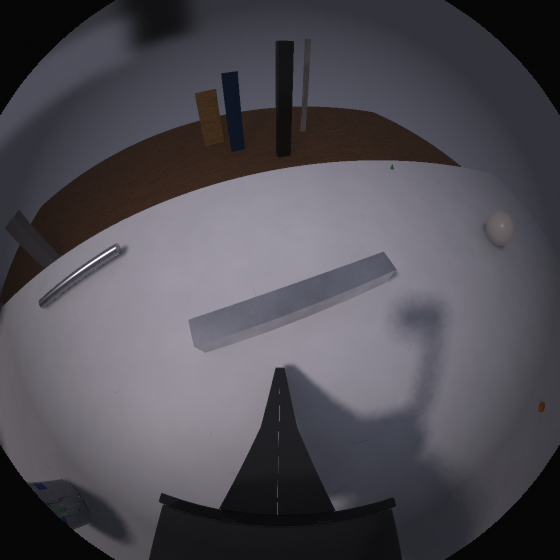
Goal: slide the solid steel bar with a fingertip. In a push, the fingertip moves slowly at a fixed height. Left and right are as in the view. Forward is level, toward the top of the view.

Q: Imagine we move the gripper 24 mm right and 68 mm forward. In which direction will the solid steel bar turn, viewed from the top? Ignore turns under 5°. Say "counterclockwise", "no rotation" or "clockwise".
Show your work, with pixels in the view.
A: The push goes from (279, 372) to (307, 292).
In the view, it goes mostly up.
The center of mass is at (302, 300).
The push's line passes through the center of mass.
Pushing up, through the center of mass, slides it with almost no turn.
Answer: no rotation

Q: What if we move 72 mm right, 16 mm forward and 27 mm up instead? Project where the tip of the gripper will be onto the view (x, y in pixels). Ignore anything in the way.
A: (382, 340)

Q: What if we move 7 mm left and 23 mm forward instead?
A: (271, 343)

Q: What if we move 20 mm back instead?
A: (279, 398)
